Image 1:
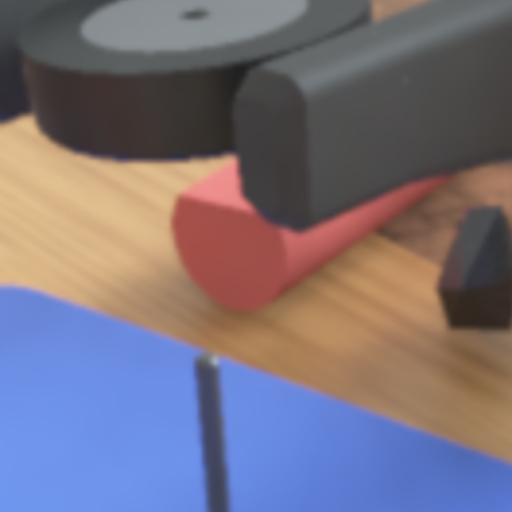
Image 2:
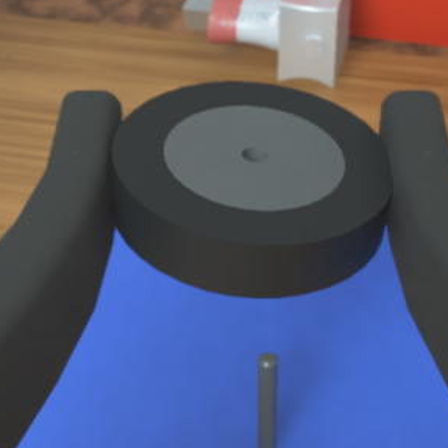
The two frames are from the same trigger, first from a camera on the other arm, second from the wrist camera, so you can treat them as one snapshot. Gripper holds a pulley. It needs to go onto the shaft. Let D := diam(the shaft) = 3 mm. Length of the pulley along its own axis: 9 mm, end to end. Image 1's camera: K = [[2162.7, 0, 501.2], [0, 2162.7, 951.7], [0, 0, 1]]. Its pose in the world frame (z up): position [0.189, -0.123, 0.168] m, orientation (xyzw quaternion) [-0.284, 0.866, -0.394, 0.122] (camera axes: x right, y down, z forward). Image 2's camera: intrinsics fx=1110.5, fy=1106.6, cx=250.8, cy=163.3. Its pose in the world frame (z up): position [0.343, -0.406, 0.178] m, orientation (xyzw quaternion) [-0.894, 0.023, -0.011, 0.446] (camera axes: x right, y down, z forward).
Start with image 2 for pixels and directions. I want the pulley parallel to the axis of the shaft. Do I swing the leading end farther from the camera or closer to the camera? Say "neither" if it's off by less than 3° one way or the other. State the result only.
neither
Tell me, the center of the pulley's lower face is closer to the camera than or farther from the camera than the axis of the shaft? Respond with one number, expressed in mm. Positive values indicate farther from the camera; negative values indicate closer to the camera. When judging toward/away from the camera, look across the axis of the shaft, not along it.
-0.7
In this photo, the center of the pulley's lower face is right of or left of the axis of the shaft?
Left
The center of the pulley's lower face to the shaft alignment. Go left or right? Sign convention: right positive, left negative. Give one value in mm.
+2.9
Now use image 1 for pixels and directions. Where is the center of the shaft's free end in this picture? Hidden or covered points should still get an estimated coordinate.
(206, 355)
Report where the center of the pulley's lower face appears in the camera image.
(209, 104)
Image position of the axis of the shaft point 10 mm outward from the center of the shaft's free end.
(199, 272)
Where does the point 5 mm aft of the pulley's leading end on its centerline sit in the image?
(201, 55)
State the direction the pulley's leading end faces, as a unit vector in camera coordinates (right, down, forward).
[0.08, 0.77, 0.63]
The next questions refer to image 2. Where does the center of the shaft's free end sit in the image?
(268, 357)
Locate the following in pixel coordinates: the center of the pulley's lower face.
(247, 210)
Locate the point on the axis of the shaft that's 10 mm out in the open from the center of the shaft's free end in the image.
(268, 309)
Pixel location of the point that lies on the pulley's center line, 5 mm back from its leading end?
(251, 179)
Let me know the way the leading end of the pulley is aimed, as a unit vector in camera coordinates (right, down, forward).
[-0.10, 0.81, 0.57]
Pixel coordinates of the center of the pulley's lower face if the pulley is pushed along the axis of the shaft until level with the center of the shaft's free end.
(248, 360)
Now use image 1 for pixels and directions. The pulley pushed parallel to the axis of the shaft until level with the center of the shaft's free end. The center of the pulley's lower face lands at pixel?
(229, 361)
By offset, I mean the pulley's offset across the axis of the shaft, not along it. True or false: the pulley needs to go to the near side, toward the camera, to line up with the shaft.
False
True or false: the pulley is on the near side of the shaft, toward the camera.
True
